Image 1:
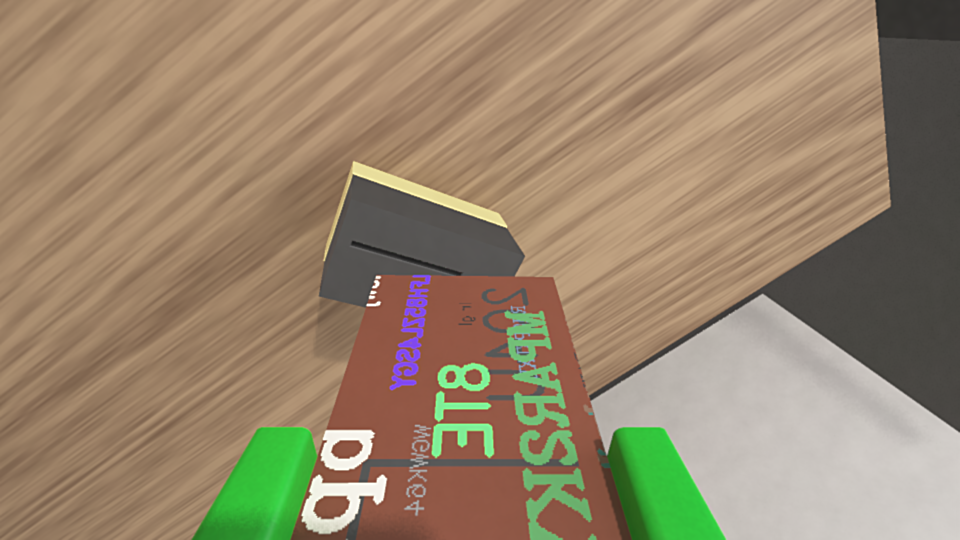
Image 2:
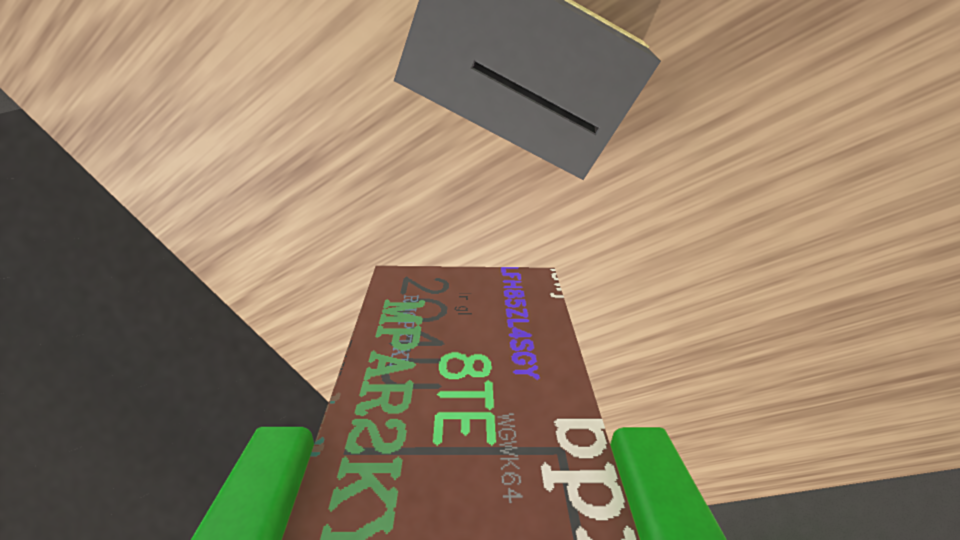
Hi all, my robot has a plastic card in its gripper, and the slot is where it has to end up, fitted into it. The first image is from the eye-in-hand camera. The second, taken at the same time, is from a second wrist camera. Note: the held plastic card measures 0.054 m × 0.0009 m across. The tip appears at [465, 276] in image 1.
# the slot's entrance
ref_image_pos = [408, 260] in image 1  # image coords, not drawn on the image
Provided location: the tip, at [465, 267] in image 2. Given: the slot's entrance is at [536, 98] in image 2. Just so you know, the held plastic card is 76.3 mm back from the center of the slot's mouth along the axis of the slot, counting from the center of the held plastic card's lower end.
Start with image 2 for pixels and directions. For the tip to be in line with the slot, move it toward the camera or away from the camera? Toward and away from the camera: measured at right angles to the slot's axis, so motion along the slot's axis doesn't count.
Toward

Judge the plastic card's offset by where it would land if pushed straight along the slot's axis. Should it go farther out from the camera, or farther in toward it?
Farther in toward the camera, 35.3 mm.

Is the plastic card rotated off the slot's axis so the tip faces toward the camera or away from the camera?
Away

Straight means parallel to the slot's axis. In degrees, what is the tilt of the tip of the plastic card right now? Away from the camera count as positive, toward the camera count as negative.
+5°

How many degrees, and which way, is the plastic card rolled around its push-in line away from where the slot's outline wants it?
23° counterclockwise.

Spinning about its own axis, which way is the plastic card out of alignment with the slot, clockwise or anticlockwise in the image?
It's out anticlockwise.

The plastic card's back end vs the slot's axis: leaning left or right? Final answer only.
Right
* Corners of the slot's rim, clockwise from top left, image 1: [352, 241], [462, 273], [460, 277], [350, 245]
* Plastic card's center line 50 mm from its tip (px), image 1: [464, 402]
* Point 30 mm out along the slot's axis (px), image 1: [414, 292]
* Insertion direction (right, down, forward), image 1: [-0.21, -0.49, 0.84]
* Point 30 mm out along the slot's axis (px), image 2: [530, 118]
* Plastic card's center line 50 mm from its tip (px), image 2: [464, 391]
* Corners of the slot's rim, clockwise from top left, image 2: [474, 61], [599, 128], [595, 133], [472, 67]
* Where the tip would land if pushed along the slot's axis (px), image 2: [499, 174]
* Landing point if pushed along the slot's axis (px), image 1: [433, 193]

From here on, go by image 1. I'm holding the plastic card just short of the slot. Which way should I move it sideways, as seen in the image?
Left.
